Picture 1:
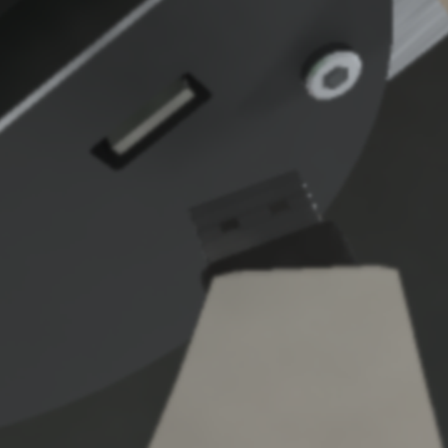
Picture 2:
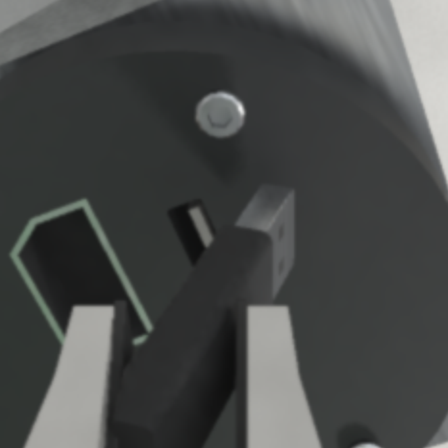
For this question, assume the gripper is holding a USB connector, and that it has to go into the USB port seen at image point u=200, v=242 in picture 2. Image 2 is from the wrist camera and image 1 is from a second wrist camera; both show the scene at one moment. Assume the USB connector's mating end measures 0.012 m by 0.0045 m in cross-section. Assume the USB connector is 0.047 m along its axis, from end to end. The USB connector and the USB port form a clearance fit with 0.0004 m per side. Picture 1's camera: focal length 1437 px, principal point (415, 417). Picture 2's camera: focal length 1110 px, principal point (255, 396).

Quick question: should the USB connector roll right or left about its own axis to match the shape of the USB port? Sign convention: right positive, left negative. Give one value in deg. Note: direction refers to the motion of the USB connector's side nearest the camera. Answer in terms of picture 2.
-21

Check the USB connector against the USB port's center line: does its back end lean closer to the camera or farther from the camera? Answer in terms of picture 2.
Farther

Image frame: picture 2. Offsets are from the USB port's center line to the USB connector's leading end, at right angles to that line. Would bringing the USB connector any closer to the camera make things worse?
Yes

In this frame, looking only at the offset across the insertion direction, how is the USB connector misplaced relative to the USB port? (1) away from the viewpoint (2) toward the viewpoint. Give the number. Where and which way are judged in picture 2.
2

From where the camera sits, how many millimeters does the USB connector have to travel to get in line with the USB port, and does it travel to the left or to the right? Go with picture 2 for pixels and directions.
10.6 mm, to the left

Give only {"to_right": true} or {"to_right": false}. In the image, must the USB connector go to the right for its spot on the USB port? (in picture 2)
{"to_right": false}

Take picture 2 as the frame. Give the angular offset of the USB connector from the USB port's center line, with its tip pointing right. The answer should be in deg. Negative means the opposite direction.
20

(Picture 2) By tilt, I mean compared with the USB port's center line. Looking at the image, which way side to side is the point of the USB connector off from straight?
Right
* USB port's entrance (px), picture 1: (151, 123)
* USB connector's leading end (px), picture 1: (247, 204)
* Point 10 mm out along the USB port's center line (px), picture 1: (192, 194)
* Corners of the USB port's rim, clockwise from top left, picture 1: (86, 151), (187, 70), (215, 95), (117, 173)
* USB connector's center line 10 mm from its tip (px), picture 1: (270, 256)
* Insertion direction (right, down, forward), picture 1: [-0.47, -0.78, 0.43]
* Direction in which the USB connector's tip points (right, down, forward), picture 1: [-0.31, -0.62, 0.72]
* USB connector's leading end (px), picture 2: (278, 224)
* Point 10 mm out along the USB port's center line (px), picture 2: (198, 276)
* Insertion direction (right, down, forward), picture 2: [-0.01, -0.57, 0.82]
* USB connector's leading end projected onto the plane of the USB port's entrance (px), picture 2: (276, 204)
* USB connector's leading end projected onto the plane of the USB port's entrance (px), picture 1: (224, 164)

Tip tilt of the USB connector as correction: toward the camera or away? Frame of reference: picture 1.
As correction, the tip should be tilted 21° toward the camera.

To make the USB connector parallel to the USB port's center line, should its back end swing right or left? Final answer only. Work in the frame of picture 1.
Right
